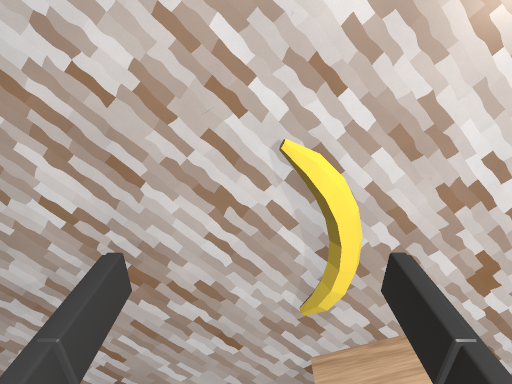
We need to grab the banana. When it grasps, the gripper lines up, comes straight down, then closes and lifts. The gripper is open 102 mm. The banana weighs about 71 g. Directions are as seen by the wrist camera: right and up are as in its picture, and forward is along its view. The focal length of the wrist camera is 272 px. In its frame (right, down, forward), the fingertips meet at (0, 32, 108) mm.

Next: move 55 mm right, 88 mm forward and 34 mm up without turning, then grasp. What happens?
The fingers miss it, and close on air.

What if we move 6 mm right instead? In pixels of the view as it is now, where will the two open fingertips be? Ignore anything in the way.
(142, 272) and (398, 272)

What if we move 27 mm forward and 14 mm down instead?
(153, 285) and (359, 285)

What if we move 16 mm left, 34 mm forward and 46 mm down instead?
(129, 339) and (323, 339)
